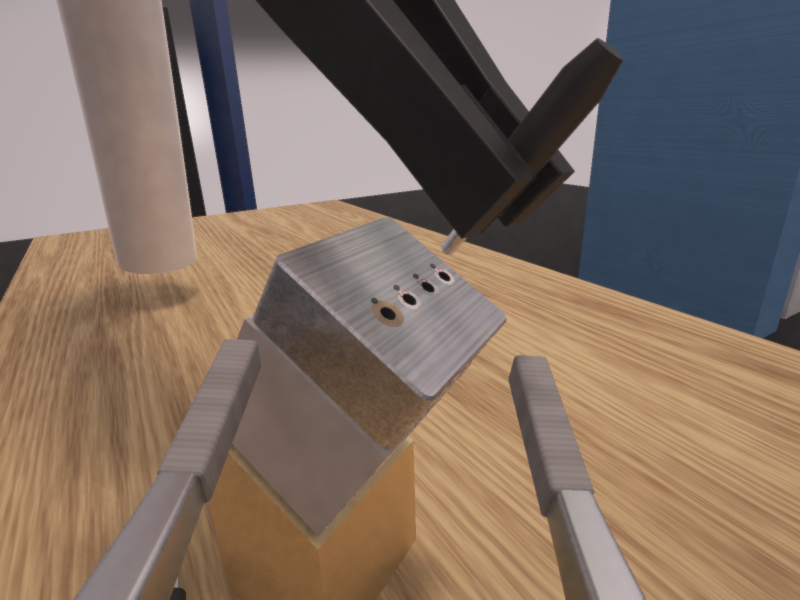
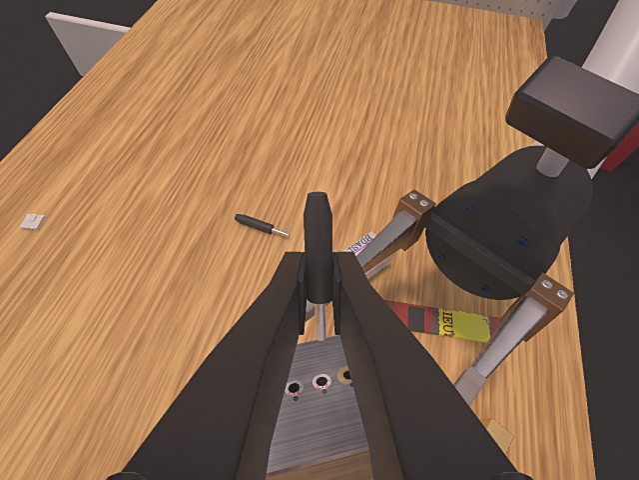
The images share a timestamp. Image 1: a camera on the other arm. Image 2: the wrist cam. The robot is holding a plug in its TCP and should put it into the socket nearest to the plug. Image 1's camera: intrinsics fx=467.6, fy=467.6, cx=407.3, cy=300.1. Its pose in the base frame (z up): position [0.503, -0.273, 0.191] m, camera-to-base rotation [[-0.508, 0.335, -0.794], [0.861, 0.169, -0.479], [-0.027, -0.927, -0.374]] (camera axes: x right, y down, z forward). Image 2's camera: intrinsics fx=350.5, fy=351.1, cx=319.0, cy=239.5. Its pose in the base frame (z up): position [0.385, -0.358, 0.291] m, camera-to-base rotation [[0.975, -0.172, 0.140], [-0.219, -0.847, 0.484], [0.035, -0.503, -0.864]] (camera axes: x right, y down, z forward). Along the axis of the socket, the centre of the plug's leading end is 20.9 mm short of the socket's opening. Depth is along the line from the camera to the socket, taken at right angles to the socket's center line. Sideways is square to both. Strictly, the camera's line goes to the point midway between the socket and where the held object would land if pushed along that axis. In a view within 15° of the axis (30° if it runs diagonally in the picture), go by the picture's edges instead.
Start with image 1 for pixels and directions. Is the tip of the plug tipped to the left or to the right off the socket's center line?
Left
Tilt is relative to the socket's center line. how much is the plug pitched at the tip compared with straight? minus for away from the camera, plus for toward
-6.3°
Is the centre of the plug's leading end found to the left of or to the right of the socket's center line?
Right
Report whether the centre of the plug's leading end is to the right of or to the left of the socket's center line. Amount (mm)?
Right, 1.0 mm
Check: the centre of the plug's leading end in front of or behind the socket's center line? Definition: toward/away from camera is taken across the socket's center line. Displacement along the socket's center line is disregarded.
In front
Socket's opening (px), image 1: (409, 299)
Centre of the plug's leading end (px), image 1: (445, 251)
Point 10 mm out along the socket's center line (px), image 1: (425, 274)
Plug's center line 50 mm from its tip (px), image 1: (585, 79)
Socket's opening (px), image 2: (321, 381)
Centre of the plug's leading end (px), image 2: (321, 338)
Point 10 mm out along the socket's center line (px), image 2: (319, 363)
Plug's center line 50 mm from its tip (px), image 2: (317, 212)
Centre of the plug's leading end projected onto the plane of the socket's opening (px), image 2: (325, 377)
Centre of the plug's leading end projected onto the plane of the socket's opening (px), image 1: (409, 305)
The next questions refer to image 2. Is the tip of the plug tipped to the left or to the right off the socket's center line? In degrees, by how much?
Left, 4.3°
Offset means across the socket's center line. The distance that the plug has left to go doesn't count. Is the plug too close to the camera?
No.
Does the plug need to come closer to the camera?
Yes.
